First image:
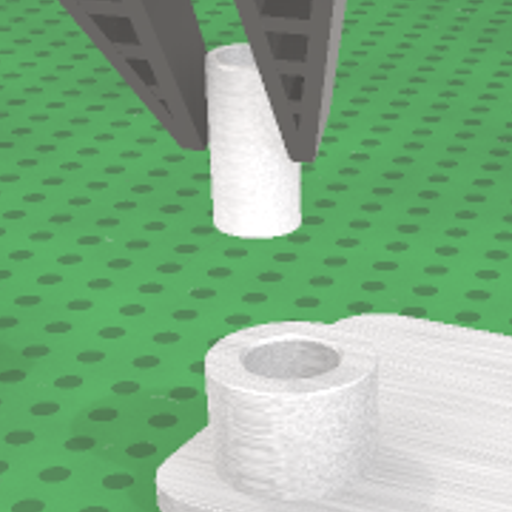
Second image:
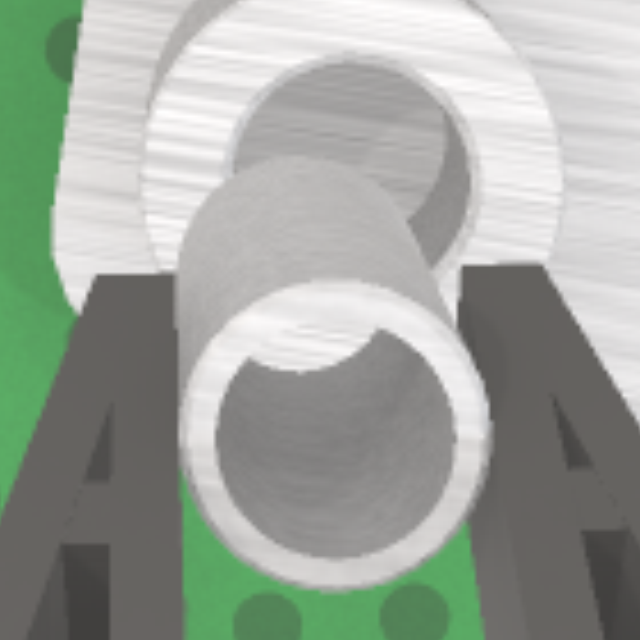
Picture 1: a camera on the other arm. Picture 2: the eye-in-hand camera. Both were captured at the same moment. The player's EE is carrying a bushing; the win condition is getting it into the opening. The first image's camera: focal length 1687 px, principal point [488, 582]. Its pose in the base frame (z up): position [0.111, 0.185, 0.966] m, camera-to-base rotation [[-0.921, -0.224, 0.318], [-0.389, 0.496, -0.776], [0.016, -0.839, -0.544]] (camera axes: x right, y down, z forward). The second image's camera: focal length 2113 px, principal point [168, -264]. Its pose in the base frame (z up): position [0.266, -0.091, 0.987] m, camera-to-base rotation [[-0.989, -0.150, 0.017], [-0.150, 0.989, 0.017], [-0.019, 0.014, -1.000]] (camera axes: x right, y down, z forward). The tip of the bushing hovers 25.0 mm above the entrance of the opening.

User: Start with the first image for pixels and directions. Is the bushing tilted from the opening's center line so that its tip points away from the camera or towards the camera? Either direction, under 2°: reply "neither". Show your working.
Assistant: Tip at [257, 221]
20 mm back along its center line: [252, 107]
If it were straight, that would be at [250, 107]
The difference has a component of 0.2 px towards the camera
At about 1.84 px/mm, that's 0.2 / 1.84 = 0.1 mm
Its tail end leans asin(0.1 / 20) = 0° that way
=> neither
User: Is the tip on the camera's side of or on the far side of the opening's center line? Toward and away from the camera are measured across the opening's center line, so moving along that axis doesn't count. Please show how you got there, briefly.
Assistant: The first image: tip at [257, 221], opening at [291, 356]
The second image: tip at [298, 278], opening at [351, 183]
Let g be the gap along the axis, d the offset away from the first image's camera, and s the offset to the right in the first image
s ≈ -4.6 mm
In the first image it looks 23.3 mm out along the axis: 0.9 g + 0.43 d = 23.3
In the second image it looks 4.5 mm out along the axis: 0.23 g - 0.97 d - 0.08 s = 4.5
Solving: g = 25.1 mm, d = 1.7 mm
=> far side
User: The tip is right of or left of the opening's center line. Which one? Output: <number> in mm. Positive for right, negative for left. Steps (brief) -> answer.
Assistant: Tip at [257, 221], opening at [291, 356]
Gap along the axis ≈ 25.0 mm
Pushed straight in, it lands at [265, 353]
Its miss has a component of 25.8 px left
Scale that way ≈ 5.56 px/mm
Offset = 25.8 / 5.56 = 4.6 mm
=> -4.6
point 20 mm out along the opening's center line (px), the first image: [286, 251]
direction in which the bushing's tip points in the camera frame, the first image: [-0.04, 0.84, 0.55]
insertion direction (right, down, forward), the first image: [-0.02, 0.84, 0.54]
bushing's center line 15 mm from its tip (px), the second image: [315, 352]
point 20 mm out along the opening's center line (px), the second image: [373, 254]
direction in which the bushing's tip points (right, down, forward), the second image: [0.00, -0.01, 1.00]
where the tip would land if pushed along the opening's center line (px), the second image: [284, 185]
